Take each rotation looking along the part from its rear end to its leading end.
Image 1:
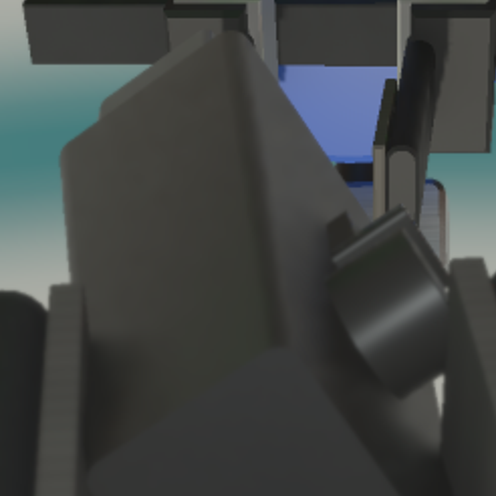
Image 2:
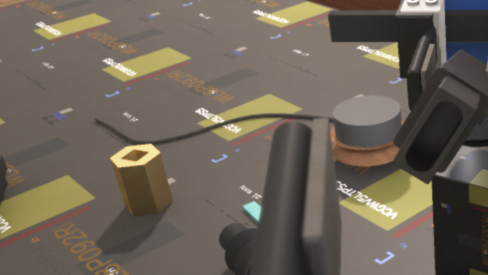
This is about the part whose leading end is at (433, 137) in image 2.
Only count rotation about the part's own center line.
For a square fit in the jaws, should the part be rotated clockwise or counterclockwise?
clockwise
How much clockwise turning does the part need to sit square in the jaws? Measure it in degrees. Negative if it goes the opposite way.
+31.6
